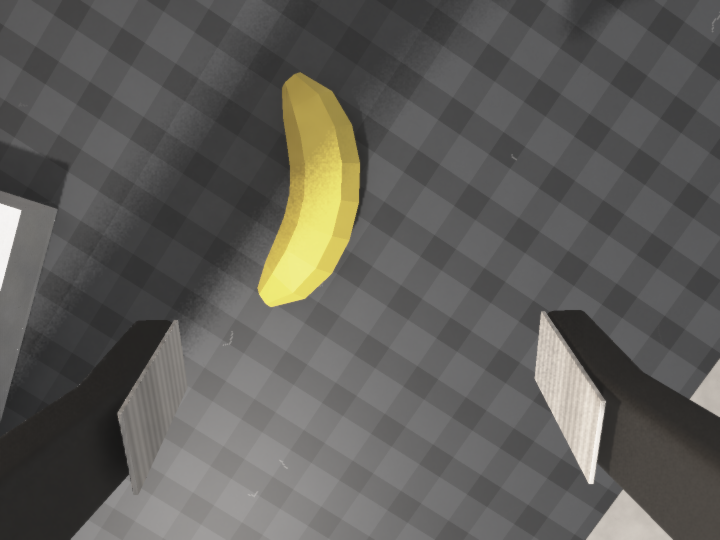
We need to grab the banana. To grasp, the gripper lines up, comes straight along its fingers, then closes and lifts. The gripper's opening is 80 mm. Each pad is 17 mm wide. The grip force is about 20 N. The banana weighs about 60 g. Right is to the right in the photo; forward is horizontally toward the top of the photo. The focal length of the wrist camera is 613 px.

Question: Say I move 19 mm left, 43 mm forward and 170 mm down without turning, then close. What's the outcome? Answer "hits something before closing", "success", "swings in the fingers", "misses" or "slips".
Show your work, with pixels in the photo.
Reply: Open fingertips: (238, 181) and (400, 177)
Their height above the table: 5 mm
Way in: clear.
The fingers overlap it by 27 mm from their tips.
Width at the pads: 34 mm
Once gripped, the pads press on it about 5° from head-on.
Weight: about 60 g
Center of mass: (313, 196)
The pads can hold that.
Answer: success
